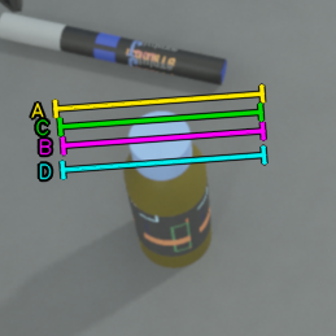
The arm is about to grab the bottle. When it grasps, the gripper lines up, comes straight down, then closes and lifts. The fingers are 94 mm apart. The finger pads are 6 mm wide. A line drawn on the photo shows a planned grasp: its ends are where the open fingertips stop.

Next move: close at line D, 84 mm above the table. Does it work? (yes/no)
yes
